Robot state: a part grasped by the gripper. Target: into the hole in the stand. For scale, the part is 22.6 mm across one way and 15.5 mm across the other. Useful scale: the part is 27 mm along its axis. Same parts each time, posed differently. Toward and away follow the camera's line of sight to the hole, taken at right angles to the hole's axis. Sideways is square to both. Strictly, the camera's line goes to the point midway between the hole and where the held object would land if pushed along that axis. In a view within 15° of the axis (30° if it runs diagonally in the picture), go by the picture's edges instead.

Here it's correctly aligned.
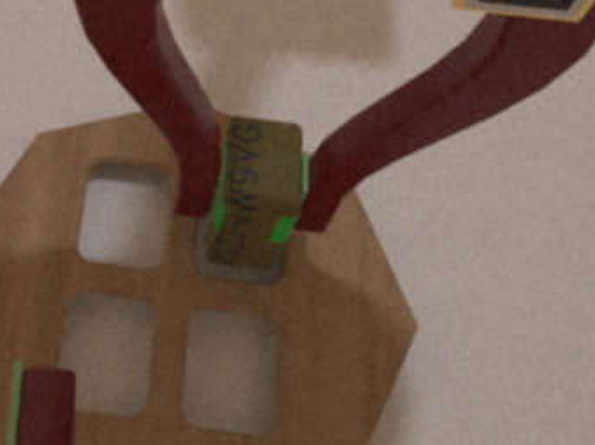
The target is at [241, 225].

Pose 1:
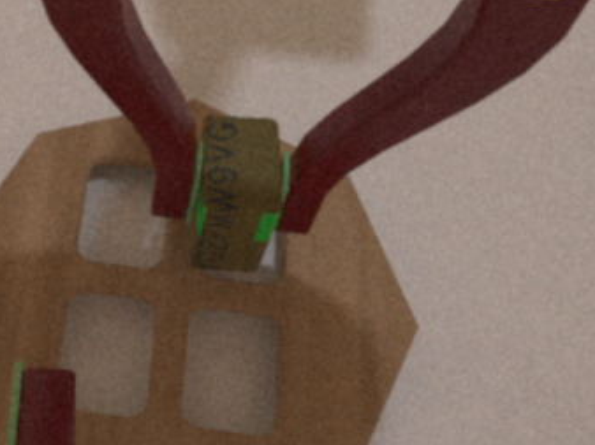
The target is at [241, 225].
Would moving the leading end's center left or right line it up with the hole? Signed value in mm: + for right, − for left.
3.7
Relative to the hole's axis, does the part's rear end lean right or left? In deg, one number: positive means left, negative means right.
1.0
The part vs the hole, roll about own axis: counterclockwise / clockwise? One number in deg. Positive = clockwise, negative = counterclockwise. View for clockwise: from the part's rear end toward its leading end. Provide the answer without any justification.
-4.3

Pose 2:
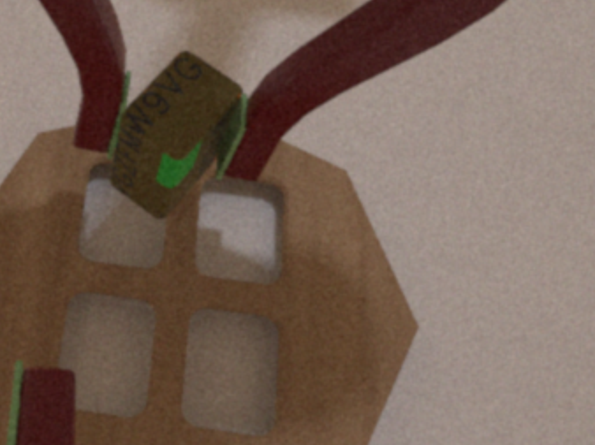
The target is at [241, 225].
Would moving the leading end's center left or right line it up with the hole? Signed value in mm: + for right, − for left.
20.2
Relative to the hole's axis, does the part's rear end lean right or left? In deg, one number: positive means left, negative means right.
-3.3
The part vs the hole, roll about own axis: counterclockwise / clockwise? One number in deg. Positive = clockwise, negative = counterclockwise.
31.0
